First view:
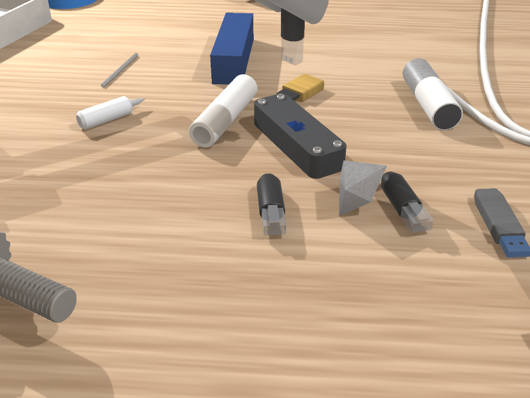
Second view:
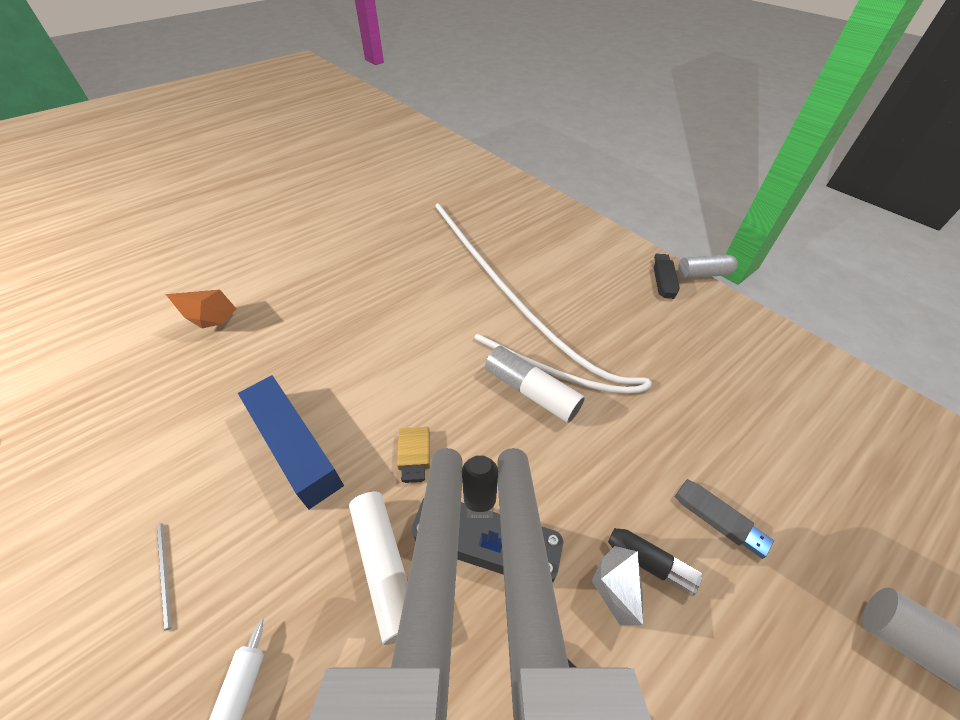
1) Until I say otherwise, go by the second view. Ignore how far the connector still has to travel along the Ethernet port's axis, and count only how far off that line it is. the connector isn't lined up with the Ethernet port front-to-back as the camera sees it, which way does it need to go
forward, toward the camera
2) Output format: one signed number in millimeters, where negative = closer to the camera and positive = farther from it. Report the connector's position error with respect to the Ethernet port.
1
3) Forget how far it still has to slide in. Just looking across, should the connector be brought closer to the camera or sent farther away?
closer
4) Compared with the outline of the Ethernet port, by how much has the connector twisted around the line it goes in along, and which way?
Anticlockwise, 17°.
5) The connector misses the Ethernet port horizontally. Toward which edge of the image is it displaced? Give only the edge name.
left
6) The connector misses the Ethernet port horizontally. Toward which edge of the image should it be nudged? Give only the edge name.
right
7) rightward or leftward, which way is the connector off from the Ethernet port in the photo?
leftward
